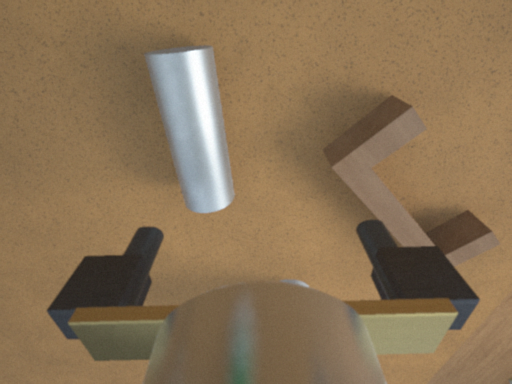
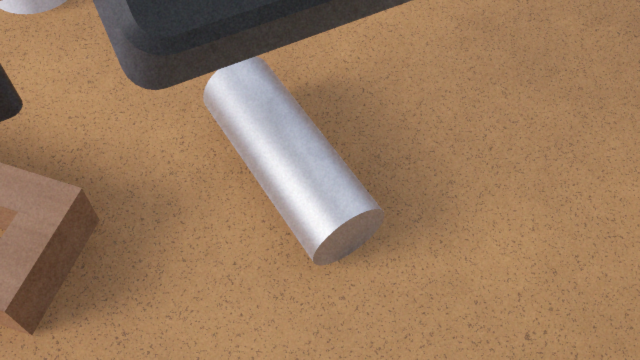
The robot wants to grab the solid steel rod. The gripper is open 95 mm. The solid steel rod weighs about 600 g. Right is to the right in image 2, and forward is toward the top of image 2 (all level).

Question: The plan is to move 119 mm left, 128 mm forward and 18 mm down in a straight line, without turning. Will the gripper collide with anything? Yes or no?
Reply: No
